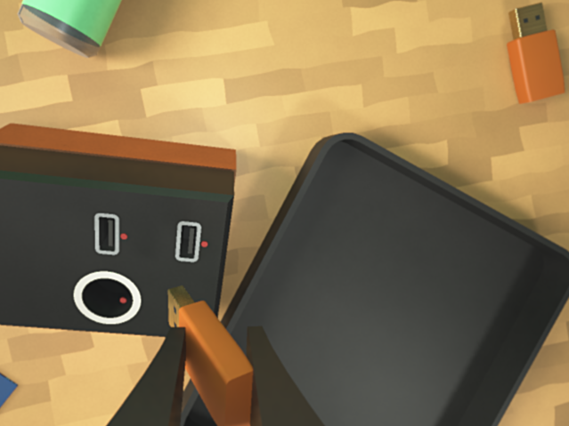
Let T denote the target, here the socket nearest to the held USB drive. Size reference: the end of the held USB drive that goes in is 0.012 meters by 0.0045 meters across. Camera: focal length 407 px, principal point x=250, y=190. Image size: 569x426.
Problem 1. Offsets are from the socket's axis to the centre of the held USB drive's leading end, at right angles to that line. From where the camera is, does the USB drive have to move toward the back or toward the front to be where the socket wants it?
front

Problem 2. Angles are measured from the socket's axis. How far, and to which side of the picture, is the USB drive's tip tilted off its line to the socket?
27° to the left

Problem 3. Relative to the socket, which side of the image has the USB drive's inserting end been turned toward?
Left

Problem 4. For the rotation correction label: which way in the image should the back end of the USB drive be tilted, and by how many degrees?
Left, 27°

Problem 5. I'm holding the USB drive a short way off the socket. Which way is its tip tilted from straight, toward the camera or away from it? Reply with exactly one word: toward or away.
away

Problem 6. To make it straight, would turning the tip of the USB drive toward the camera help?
Yes

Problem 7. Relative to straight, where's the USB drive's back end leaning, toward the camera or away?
It's leaning toward the camera.

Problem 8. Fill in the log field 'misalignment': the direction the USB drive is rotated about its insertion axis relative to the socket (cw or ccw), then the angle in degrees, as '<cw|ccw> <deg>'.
ccw 4

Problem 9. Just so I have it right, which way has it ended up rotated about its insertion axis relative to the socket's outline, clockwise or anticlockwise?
Anticlockwise
